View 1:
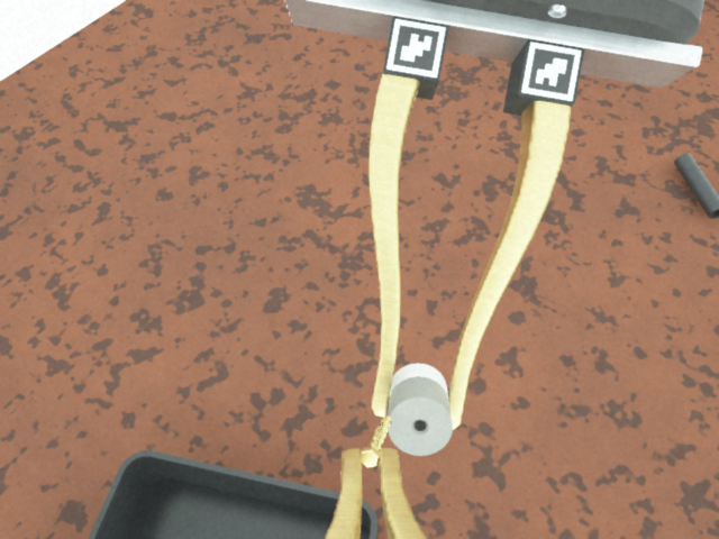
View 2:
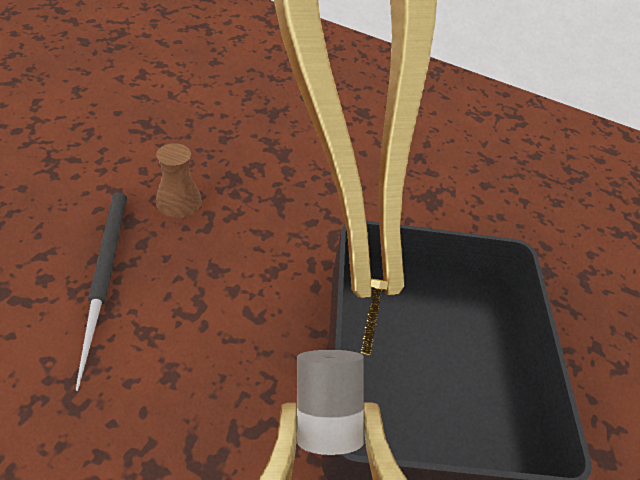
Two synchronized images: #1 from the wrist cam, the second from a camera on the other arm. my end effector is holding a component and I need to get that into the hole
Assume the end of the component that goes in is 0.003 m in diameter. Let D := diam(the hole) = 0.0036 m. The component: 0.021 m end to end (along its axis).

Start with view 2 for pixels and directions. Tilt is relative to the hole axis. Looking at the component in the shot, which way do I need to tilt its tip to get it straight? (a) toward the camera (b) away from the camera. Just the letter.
b

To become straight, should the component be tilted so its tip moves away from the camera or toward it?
It should be tilted so its tip moves away from the camera.

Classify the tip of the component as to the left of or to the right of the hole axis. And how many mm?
Right, 10 mm

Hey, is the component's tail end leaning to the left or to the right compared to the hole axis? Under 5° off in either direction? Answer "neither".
Right

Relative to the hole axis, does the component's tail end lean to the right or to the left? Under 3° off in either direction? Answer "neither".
Right
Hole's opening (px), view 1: (420, 426)
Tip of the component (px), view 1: (386, 420)
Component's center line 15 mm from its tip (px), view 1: (374, 447)
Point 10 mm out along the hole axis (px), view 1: (421, 445)
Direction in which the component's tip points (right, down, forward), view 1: [0.26, -0.25, 0.93]
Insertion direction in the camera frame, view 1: [0.07, -0.25, 0.96]
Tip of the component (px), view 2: (365, 353)
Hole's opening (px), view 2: (330, 356)
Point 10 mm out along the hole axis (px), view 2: (330, 320)
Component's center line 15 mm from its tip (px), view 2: (375, 300)
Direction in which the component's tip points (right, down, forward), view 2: [-0.19, 0.98, -0.04]
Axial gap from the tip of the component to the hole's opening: 1 mm
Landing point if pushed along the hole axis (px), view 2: (365, 356)
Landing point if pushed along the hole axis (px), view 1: (386, 418)
